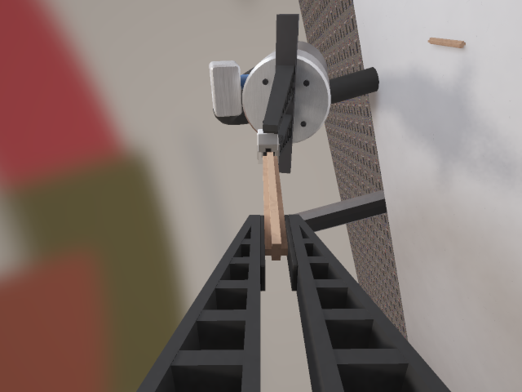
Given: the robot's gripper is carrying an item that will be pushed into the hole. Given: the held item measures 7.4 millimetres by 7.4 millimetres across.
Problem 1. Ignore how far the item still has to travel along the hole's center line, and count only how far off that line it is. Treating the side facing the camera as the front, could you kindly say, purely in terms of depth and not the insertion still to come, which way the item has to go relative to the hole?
Toward the back
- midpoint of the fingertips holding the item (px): [274, 225]
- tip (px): [270, 158]
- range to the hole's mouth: 16.4 cm
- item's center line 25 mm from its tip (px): [271, 183]
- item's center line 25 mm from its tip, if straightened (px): [271, 183]
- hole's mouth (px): [268, 154]
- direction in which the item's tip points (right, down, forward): [0.00, -0.55, 0.83]
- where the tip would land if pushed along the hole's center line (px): [269, 147]
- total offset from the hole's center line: 4.2 mm
